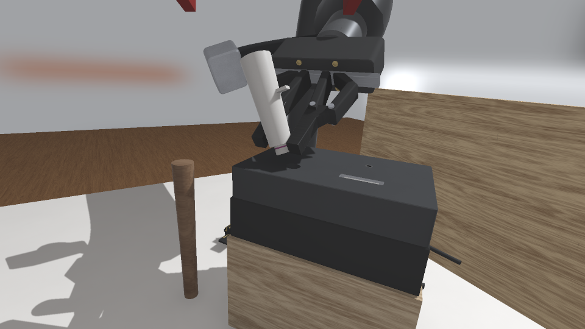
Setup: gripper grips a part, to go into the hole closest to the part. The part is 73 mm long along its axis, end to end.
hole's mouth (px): (292, 166)
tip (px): (283, 153)
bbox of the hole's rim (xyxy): [284, 163, 300, 168]
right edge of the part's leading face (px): (290, 151)
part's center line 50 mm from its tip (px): (264, 87)
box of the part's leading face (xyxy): [277, 151, 290, 155]
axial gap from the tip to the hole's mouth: 10.1 mm
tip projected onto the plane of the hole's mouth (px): (283, 166)
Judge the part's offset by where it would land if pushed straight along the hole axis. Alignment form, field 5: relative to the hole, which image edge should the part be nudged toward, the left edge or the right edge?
Right edge
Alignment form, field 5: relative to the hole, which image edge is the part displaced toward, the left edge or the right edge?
Left edge
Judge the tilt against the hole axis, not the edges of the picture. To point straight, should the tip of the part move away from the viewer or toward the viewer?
away
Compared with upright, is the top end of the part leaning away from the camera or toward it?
away
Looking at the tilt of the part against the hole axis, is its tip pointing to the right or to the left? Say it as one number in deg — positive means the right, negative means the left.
20
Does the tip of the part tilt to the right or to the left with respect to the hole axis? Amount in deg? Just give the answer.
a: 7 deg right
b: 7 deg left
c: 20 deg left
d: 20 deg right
d
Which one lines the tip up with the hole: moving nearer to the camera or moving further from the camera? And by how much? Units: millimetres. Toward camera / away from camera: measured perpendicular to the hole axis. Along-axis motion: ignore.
Can't tell exactly from this view: somewhere between 5.0 mm nearer and 6.0 mm further. I'd look again from closer, or from another side.
